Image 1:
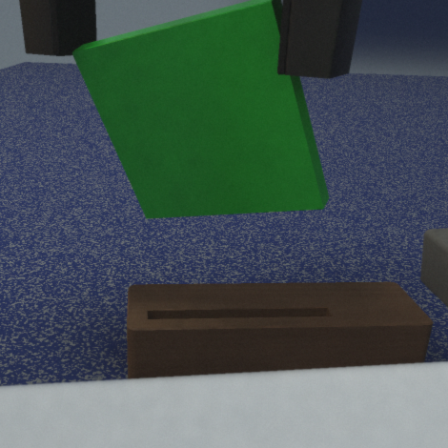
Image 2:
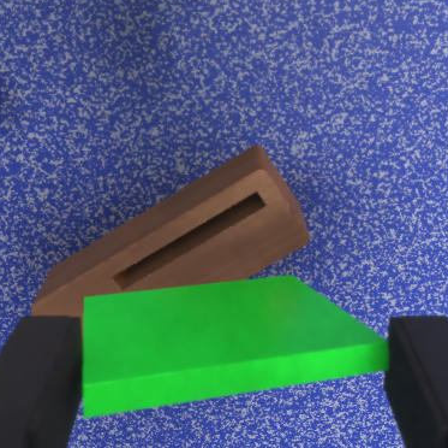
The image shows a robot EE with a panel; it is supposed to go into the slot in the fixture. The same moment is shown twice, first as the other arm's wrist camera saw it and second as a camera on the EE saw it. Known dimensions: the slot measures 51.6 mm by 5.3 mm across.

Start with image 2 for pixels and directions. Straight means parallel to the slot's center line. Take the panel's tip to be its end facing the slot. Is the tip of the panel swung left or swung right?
It's swung left.
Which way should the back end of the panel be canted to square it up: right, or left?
It should be canted left.
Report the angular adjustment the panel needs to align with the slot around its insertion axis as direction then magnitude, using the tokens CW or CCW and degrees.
CCW 32.8
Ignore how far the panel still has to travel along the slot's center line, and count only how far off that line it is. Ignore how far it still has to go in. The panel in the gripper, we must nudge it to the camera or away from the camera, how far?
Away from the camera, 3.6 mm.
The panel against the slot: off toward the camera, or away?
toward the camera
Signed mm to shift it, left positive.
2.8 mm
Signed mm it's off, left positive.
-2.8 mm
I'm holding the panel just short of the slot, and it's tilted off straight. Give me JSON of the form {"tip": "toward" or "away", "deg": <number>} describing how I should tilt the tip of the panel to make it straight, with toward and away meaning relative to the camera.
{"tip": "toward", "deg": 20.3}
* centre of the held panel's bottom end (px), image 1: (230,209)
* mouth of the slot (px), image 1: (240,312)
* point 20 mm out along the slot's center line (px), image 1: (244,246)
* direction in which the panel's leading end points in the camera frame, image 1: [0.32, 0.78, 0.54]
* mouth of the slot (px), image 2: (187,242)
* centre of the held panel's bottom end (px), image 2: (192,295)
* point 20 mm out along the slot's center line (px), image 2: (183,282)
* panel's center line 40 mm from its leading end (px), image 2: (235,360)
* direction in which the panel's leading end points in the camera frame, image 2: [-0.24, 0.08, 0.97]
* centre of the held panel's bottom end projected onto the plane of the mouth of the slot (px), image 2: (198,232)
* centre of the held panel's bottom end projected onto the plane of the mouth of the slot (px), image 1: (225,314)
